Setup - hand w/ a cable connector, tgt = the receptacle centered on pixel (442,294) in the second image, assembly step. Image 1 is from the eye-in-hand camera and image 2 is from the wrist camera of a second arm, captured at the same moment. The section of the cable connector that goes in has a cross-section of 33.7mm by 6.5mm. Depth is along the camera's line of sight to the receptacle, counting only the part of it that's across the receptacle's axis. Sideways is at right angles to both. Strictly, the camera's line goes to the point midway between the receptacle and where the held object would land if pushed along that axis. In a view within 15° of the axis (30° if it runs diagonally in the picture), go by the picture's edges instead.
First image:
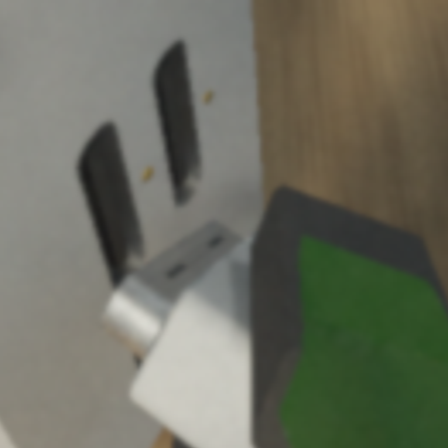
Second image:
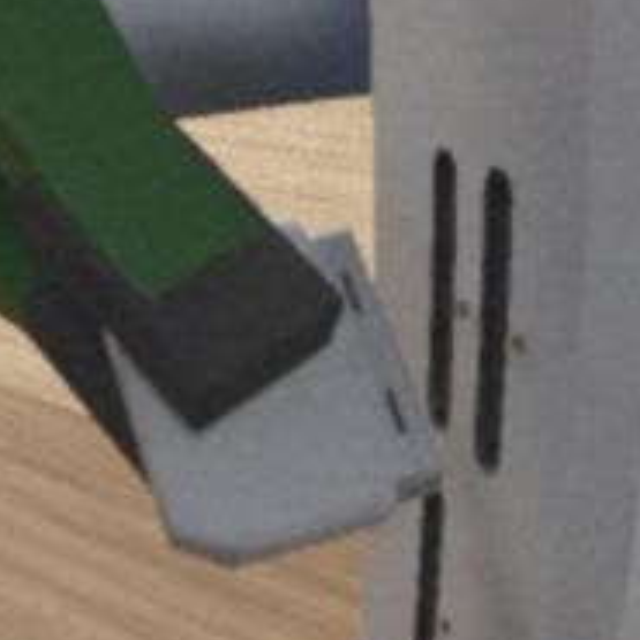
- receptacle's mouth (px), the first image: [114, 214]
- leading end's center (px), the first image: [164, 265]
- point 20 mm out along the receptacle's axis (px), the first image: [255, 300]
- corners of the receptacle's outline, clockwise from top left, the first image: [113, 111], [148, 257], [116, 301], [71, 158]
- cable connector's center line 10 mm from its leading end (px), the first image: [232, 313]
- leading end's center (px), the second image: [391, 354]
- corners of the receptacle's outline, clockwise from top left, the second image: [432, 144], [457, 153], [448, 440], [426, 420]
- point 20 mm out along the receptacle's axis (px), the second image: [278, 308]
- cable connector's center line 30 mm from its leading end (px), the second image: [142, 423]
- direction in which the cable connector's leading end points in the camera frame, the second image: [0.96, -0.26, 0.07]
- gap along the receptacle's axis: 0.0064 m
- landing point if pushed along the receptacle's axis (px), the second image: [441, 348]
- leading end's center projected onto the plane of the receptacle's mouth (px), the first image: [123, 239]

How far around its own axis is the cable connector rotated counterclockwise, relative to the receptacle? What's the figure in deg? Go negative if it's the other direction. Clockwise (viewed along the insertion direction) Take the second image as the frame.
39

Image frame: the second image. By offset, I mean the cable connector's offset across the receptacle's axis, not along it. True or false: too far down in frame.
True

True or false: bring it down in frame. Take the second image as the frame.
False

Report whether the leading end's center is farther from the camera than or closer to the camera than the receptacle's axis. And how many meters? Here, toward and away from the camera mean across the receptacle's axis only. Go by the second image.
farther, 0.0019 m

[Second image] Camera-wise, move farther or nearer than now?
Nearer

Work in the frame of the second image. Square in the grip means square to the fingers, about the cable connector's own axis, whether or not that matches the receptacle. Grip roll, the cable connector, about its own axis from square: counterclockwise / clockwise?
clockwise

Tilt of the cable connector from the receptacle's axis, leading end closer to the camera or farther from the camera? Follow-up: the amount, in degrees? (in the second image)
closer, 3 degrees

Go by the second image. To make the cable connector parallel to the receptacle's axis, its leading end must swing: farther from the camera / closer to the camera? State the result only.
farther
